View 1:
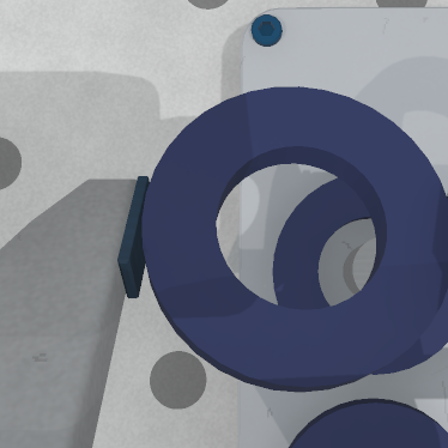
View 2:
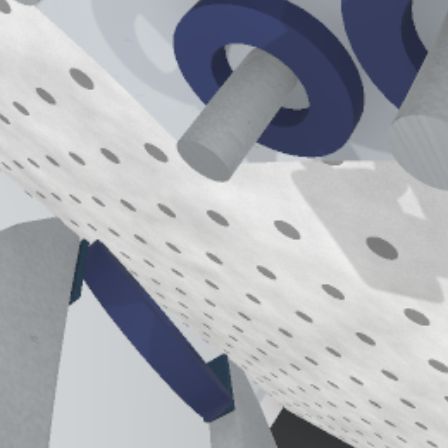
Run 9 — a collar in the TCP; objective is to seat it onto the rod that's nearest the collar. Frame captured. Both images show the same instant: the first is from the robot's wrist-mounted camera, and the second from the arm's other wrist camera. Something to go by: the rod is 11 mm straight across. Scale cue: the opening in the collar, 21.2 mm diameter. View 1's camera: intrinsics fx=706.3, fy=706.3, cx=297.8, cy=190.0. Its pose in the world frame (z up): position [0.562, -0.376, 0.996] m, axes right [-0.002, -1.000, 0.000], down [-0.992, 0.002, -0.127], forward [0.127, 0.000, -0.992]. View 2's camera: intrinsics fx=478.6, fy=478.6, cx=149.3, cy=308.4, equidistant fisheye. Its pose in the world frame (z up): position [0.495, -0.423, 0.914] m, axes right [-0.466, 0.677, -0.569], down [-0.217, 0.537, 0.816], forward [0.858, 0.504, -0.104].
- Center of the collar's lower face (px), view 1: (296, 238)
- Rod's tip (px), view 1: (386, 269)
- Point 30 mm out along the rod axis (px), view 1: (416, 265)
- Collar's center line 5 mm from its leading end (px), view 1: (302, 225)
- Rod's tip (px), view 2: (203, 161)
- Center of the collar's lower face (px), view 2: (166, 319)
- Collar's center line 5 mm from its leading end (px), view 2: (146, 337)
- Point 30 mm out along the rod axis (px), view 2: (100, 302)
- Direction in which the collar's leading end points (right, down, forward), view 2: [0.76, -0.64, -0.05]
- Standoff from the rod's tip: 25.0 mm
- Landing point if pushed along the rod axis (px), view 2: (239, 213)
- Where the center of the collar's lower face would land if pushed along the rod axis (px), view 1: (296, 247)
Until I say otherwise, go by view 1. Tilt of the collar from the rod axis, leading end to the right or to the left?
Left
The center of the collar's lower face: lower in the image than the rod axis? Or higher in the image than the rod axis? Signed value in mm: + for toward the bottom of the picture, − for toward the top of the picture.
-3.6
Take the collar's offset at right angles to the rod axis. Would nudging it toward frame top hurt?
Yes
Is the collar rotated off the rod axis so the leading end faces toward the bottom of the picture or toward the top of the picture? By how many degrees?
15 degrees down
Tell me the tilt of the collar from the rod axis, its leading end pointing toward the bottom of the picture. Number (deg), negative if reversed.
15
